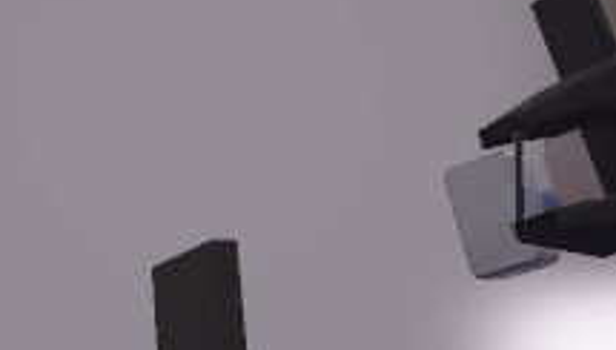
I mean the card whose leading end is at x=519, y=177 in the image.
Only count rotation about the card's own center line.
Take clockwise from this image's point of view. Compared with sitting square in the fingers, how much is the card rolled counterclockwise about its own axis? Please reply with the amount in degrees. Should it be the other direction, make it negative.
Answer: -19

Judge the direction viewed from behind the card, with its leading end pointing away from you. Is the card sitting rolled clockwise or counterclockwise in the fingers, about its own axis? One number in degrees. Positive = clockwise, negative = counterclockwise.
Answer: -19

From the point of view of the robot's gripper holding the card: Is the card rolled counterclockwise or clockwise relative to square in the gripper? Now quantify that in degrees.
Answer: counterclockwise, 19°

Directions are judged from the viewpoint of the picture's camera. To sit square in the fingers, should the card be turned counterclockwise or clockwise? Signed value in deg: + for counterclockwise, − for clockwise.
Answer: 19
